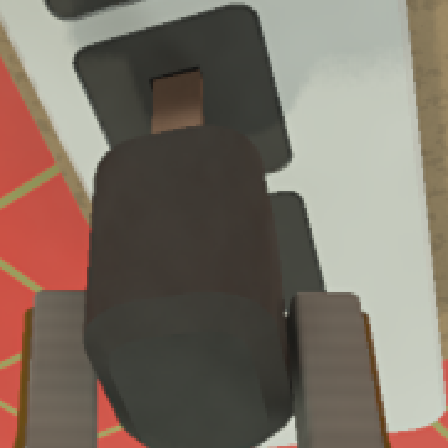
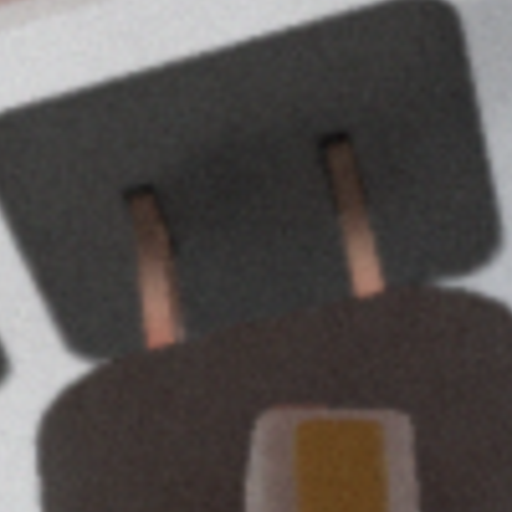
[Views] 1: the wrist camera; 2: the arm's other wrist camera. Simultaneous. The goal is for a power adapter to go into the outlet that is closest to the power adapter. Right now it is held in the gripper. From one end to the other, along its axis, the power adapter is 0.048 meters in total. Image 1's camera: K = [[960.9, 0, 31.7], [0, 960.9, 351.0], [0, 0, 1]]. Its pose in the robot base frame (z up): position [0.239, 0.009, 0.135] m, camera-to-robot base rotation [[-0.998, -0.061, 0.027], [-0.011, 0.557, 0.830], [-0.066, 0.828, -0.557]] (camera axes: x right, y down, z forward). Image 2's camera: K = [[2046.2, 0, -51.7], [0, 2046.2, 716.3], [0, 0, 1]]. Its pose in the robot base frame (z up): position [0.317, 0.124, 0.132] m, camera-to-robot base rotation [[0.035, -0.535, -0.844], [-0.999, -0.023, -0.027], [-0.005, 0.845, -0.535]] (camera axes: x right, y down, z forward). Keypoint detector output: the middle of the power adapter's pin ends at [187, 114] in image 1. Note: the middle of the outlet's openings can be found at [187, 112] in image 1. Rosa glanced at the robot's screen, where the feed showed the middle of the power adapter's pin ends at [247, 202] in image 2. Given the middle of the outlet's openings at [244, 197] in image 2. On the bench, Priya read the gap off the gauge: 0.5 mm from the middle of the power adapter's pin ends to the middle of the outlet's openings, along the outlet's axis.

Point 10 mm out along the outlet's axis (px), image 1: [189, 164]
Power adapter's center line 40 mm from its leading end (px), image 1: [191, 343]
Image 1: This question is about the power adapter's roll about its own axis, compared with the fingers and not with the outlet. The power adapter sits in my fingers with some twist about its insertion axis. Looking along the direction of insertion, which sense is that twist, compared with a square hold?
Counterclockwise
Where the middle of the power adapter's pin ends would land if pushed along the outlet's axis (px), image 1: [187, 112]
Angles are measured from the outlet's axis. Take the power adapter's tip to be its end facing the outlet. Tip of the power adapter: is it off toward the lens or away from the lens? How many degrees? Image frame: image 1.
Away from the lens, 3°
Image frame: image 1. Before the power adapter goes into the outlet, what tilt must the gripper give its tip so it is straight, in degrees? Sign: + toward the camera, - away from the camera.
+3°
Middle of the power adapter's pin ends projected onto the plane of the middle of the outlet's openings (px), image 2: [246, 197]
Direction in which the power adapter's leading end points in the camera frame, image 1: [0.08, -0.80, 0.59]
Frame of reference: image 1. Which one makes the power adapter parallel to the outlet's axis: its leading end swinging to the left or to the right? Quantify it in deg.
Left, 1°
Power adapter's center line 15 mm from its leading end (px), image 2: [277, 374]
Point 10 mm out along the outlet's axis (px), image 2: [256, 311]
